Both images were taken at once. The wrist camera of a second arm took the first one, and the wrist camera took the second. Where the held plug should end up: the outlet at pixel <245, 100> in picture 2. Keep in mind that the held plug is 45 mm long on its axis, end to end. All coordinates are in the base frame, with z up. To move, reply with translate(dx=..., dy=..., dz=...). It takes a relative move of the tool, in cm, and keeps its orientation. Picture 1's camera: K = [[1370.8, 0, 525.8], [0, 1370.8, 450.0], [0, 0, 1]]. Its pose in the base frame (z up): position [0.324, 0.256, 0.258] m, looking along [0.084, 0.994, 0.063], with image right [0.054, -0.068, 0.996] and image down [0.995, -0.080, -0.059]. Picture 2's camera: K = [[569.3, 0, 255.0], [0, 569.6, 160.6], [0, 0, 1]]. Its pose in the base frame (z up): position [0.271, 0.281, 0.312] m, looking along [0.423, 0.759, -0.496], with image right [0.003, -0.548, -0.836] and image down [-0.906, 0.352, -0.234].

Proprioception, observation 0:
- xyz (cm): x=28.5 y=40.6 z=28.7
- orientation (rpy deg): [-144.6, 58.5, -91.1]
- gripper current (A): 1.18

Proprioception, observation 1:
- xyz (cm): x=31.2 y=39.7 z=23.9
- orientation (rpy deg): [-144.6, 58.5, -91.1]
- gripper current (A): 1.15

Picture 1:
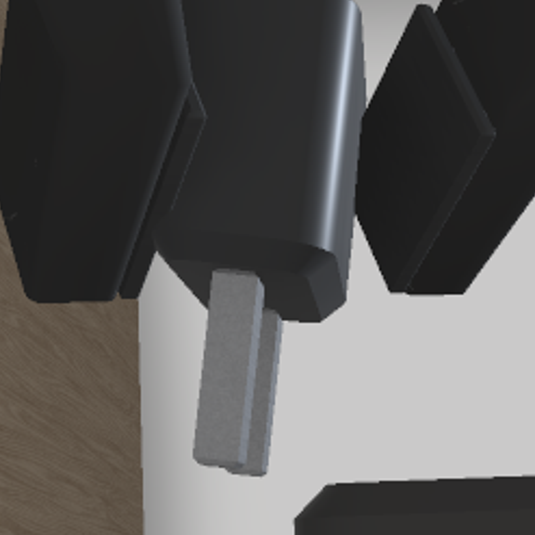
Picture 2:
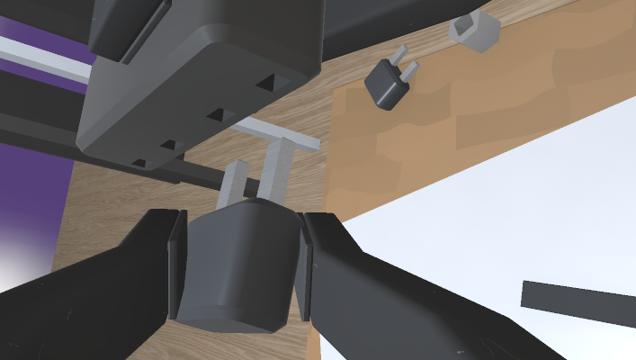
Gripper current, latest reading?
1.15 A
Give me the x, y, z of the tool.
x=31.2 y=39.7 z=23.9
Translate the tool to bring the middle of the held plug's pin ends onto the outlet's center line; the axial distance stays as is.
translate(dx=-0.2, dy=-2.0, dz=1.7)
